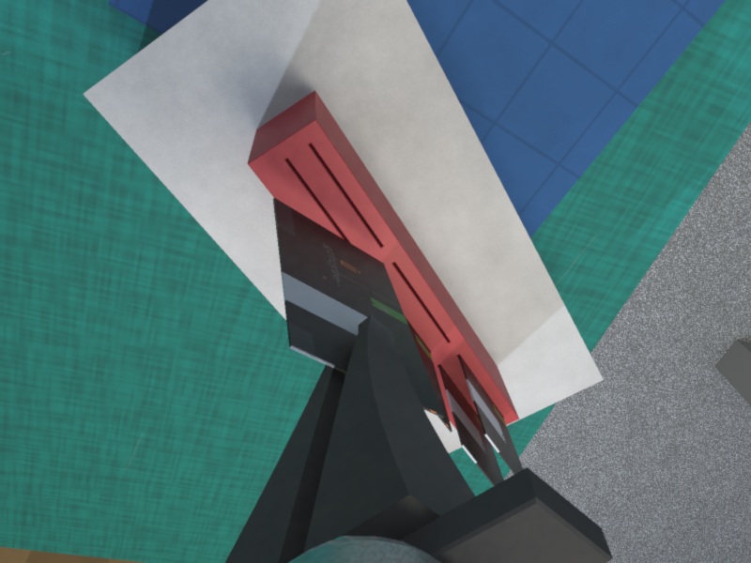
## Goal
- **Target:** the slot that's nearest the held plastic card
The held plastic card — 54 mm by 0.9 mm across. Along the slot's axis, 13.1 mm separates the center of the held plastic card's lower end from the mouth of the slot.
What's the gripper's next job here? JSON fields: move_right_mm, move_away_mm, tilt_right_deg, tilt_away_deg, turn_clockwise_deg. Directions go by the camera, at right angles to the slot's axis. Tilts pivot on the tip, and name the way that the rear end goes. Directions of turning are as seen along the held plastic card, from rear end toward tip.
{"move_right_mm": -1.8, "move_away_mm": -2.9, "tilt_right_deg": -6, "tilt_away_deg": -2, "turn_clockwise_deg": 20}
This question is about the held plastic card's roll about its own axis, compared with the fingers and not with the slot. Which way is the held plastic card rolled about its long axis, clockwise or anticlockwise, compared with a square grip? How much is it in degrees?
anticlockwise, 7 degrees
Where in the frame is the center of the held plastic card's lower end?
[331, 232]
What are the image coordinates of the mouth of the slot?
[325, 212]
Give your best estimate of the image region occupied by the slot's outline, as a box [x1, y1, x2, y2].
[286, 160, 360, 258]
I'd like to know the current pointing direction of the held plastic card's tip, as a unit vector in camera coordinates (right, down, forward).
[-0.19, -0.55, 0.81]
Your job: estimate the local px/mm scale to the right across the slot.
2.4
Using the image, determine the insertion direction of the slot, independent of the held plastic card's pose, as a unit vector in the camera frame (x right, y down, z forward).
[-0.09, -0.53, 0.84]
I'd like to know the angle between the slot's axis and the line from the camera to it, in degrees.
25 degrees
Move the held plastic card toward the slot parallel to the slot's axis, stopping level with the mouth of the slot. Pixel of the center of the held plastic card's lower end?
[330, 218]
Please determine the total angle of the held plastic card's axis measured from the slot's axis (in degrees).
6 degrees
